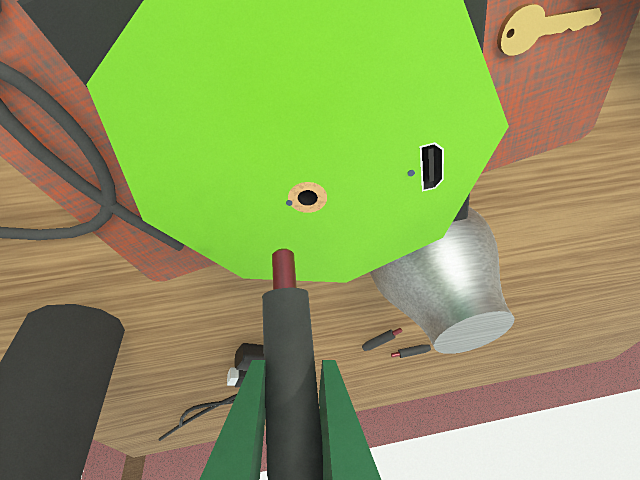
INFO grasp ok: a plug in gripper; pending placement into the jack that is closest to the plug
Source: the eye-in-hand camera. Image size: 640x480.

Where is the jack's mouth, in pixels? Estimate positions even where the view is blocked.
[307, 198]

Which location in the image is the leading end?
[282, 251]

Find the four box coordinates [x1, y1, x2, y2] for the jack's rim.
[297, 190, 317, 205]

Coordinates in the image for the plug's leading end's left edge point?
[275, 252]

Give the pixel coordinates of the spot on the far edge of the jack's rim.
[307, 205]

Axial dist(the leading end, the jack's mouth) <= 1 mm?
no

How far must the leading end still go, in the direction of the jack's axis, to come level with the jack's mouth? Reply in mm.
23 mm

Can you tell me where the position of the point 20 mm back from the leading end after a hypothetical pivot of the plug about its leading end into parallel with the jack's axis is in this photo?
[278, 326]

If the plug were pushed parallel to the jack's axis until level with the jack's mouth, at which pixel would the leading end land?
[286, 193]

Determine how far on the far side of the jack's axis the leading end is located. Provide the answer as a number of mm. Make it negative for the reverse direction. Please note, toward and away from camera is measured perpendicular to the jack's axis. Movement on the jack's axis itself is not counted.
-1

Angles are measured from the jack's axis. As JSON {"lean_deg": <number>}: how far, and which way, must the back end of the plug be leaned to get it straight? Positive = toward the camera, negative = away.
{"lean_deg": 16}

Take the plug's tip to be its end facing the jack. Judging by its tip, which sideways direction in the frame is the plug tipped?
Left

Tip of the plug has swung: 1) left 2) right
1

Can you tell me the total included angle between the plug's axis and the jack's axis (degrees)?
17
